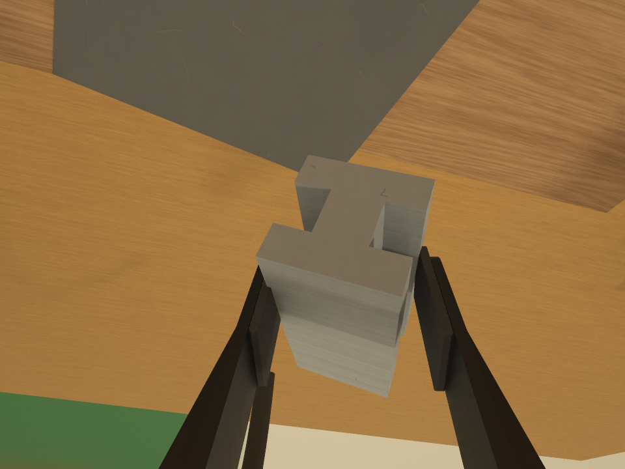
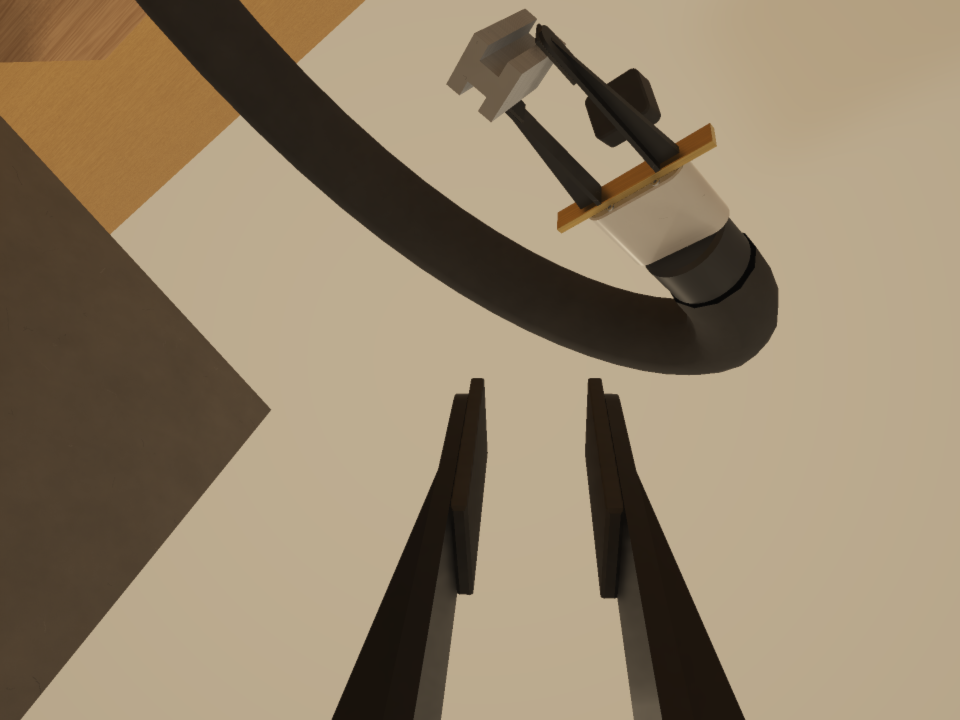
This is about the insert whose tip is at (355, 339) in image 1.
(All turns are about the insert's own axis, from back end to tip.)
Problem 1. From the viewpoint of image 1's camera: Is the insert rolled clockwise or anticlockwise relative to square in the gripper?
Clockwise
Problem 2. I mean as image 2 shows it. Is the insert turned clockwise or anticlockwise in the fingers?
Anticlockwise
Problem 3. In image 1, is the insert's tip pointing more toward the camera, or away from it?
Away
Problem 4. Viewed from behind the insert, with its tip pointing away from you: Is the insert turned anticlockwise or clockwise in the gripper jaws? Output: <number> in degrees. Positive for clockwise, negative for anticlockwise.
+18.1
